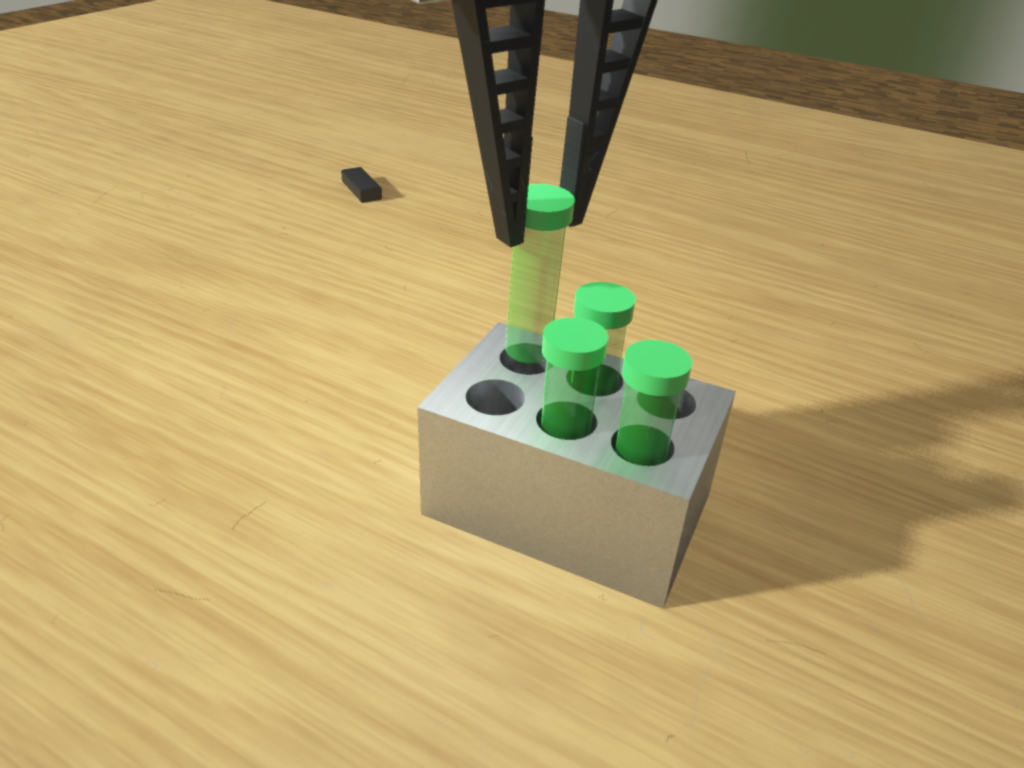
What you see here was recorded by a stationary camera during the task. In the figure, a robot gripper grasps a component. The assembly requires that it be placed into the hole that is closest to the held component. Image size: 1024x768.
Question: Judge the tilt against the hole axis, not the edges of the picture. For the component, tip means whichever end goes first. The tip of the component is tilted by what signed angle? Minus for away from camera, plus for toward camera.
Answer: -2°
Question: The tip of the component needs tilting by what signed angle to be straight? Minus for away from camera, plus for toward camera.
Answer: +2°
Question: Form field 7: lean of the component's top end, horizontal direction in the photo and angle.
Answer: Right, 2°
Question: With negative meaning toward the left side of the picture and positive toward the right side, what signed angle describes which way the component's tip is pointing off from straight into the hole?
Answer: -2°
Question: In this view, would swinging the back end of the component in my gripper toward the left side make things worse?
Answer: No
